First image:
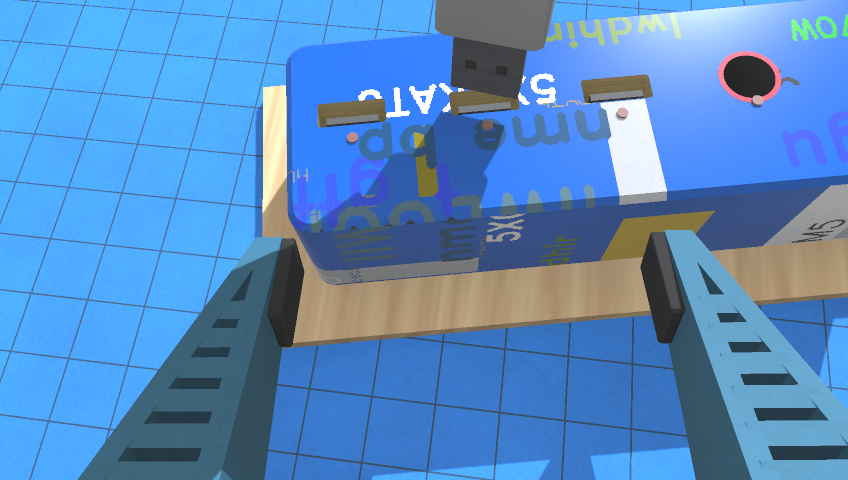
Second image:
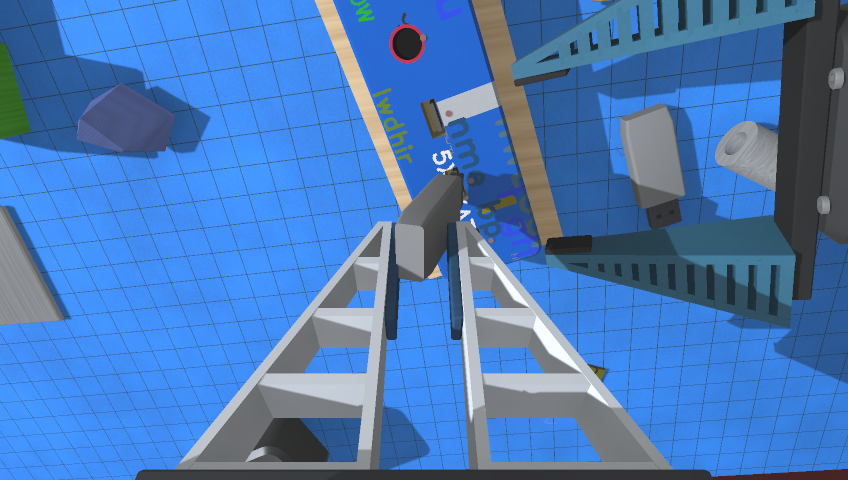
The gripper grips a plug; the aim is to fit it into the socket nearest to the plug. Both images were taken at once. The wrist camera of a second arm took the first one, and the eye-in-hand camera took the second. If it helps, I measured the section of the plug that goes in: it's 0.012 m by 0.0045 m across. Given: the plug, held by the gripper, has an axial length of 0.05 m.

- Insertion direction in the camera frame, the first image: [0.04, 0.37, 0.93]
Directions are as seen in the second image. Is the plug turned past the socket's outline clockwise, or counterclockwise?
clockwise
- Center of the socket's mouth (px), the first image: [484, 100]
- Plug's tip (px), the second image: [457, 189]
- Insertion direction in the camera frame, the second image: [0.04, -0.42, 0.91]
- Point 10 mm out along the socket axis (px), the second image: [457, 194]
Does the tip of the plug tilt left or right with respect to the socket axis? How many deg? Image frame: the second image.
Right, 15 deg
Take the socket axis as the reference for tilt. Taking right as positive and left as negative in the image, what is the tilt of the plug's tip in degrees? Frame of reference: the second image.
15°
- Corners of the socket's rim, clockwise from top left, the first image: [448, 92], [516, 86], [520, 109], [451, 115]
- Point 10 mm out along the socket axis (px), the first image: [486, 67]
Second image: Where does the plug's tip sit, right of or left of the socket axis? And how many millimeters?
Right, 0.1 mm
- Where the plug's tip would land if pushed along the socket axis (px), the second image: [456, 184]
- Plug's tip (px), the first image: [486, 85]
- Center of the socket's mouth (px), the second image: [456, 185]
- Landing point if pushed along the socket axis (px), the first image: [484, 101]
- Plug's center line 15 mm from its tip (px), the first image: [494, 12]
